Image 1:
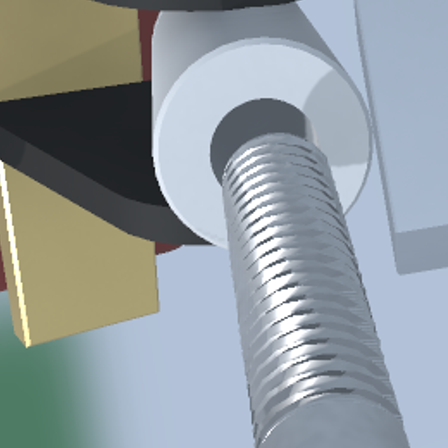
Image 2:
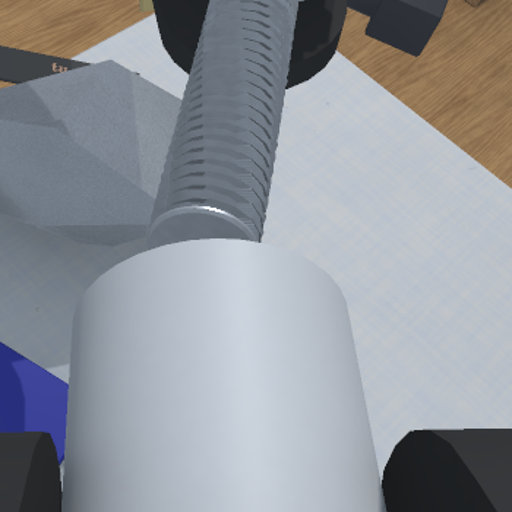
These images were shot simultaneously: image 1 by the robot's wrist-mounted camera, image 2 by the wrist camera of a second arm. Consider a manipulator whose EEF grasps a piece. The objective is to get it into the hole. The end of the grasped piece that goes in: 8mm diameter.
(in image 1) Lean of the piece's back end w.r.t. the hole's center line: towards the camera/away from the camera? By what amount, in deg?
away, 11°
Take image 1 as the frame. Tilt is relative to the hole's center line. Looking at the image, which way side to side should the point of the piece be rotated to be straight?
Left
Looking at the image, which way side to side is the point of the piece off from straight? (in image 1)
Right
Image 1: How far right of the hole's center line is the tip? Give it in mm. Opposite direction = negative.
0
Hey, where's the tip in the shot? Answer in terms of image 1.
(276, 180)
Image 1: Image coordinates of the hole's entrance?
(265, 153)
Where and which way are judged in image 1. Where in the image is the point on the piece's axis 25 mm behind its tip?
(327, 428)
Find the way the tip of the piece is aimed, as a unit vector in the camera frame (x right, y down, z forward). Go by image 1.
[-0.12, -0.67, 0.73]
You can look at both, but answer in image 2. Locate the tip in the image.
(201, 251)
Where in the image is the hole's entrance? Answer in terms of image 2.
(208, 327)
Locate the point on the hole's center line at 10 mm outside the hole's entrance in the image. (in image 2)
(201, 213)
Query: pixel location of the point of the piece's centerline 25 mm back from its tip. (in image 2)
(246, 36)
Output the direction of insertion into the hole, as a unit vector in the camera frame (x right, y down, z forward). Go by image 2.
[0.00, 0.80, -0.59]
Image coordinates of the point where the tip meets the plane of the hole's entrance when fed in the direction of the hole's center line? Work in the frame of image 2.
(206, 328)
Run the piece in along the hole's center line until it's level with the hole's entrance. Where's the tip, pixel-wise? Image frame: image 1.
(266, 151)
